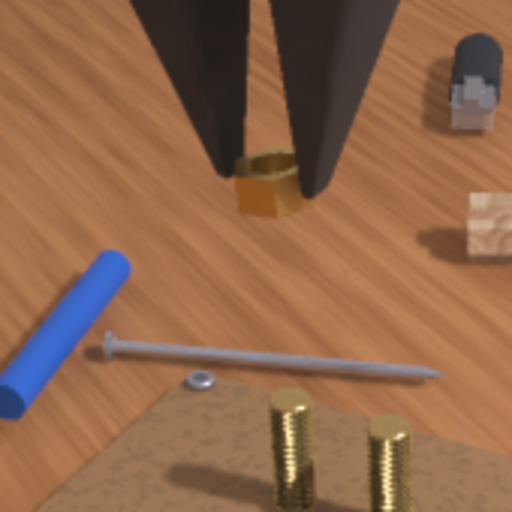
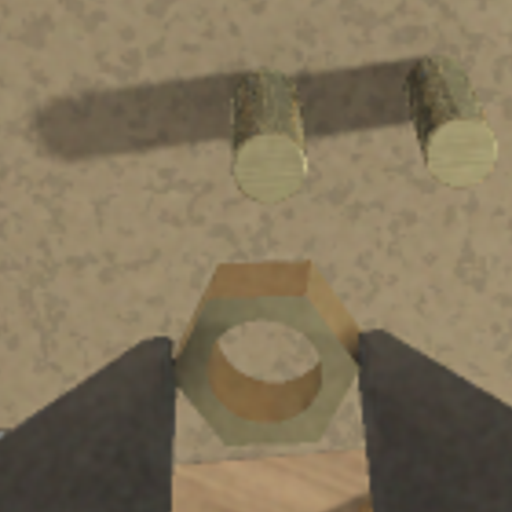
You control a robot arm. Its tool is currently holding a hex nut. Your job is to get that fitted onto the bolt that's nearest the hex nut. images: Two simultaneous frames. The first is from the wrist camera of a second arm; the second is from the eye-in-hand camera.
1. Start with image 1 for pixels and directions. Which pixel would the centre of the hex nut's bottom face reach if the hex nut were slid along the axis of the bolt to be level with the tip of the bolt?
(288, 397)
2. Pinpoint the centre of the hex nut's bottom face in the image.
(278, 201)
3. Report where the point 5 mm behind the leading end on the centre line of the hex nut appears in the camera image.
(274, 173)
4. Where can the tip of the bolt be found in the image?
(289, 398)
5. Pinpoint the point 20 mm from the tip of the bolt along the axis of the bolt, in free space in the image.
(284, 301)
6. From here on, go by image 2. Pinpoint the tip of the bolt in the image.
(269, 169)
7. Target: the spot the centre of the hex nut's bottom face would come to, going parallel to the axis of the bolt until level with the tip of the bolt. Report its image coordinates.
(266, 167)
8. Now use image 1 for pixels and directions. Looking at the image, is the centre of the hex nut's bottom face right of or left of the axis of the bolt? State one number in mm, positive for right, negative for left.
-0.1
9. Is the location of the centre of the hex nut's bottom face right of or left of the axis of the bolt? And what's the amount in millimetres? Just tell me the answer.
Left, 0.1 mm
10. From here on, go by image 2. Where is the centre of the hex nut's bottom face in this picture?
(272, 333)
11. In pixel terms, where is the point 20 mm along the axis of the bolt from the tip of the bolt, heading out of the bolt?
(272, 245)
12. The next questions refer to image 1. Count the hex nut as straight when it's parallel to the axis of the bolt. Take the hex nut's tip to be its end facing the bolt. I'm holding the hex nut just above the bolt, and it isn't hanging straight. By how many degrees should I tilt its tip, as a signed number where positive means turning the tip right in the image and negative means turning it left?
-5°
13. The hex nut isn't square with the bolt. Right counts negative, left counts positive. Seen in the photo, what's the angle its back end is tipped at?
5°
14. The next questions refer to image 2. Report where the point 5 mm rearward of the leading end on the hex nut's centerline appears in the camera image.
(266, 361)
